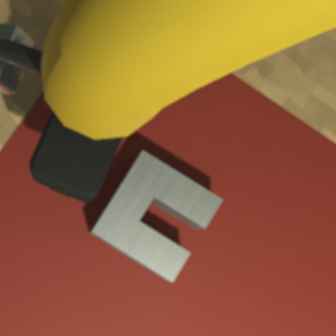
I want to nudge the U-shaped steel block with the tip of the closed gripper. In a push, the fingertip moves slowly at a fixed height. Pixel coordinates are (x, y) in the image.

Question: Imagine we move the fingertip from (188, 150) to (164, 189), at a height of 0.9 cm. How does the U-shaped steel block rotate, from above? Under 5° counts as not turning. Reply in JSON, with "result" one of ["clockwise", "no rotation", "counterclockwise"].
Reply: {"result": "no rotation"}
